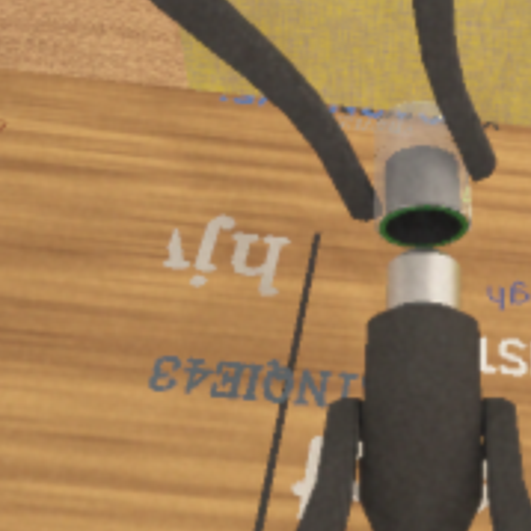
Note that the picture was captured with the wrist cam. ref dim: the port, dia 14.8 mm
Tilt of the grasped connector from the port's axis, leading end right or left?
right

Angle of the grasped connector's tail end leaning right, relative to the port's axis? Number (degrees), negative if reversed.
-3

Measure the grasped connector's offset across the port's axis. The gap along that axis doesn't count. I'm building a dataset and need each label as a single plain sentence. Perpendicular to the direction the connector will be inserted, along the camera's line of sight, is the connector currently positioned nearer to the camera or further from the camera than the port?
It is positioned further from the camera.

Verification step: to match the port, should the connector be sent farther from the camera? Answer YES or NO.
NO

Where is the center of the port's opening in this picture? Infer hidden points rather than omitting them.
x=423, y=227

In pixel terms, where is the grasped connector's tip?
x=424, y=258

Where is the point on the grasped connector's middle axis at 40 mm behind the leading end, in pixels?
x=421, y=473

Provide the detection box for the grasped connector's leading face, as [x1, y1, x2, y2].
[398, 247, 449, 269]

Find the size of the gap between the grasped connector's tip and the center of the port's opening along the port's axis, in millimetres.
2.8 mm

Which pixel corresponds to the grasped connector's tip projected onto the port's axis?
x=424, y=240

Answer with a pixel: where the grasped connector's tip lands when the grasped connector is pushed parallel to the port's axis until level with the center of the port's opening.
x=423, y=245
